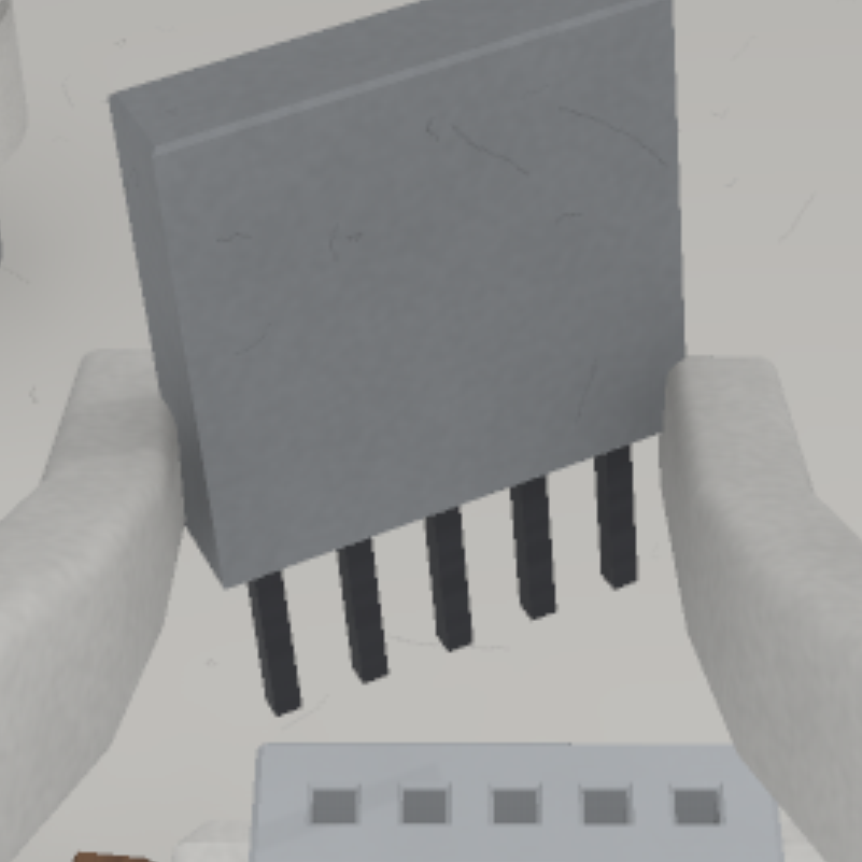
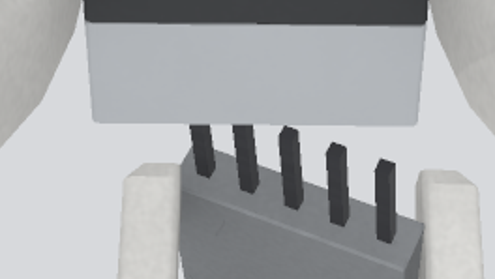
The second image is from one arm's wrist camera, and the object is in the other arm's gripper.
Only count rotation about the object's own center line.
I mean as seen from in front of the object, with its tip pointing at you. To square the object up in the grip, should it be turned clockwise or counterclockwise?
counterclockwise
